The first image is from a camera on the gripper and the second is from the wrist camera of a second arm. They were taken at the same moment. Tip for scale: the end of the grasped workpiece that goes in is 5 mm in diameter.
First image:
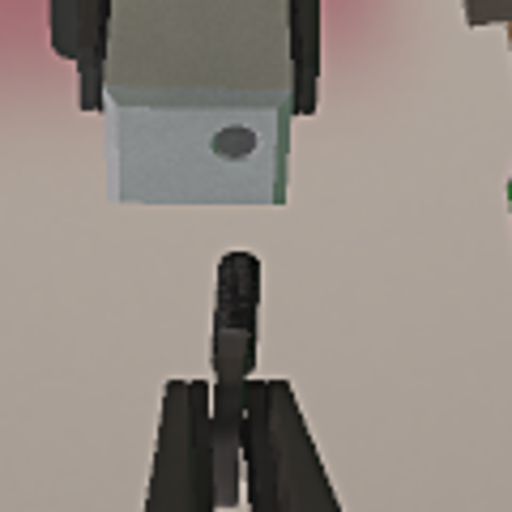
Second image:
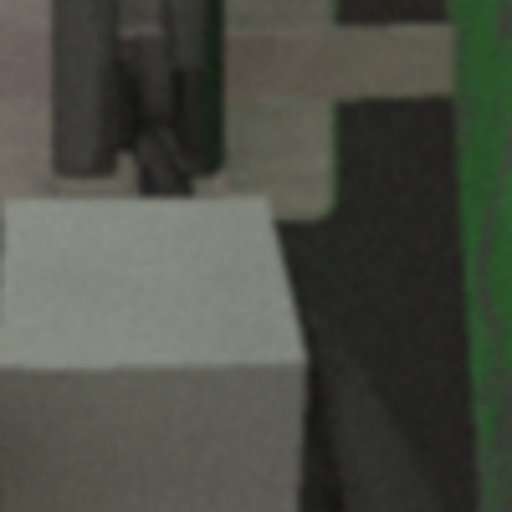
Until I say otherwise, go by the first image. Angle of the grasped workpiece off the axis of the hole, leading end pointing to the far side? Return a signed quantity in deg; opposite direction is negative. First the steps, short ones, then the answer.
If it were straight, the grasped workpiece would be seen about 47° from end-on
It's seen about 48° from end-on
Its back end leans 48 - 47 = 1° to the far side, so its leading end points to the near side
So: -1
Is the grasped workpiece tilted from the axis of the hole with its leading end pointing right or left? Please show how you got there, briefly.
Leading end at (239, 263)
30 mm back along its center line: (225, 476)
If it were straight, that would be at (243, 473)
The difference has a component of 18.3 px left
At about 10.06 px/mm, that's 18.3 / 10.06 = 1.8 mm
Its back end leans asin(1.8 / 30) = 3° that way, so its leading end points right
So: Right
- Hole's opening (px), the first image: (236, 144)
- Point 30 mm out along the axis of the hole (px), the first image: (239, 321)
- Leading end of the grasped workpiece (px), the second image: (175, 207)
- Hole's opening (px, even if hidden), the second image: (186, 307)
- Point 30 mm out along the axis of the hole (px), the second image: (168, 171)
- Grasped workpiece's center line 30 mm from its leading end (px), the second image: (145, 92)
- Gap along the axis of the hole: 21.0 mm
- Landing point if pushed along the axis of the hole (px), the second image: (188, 307)
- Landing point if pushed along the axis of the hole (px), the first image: (237, 143)
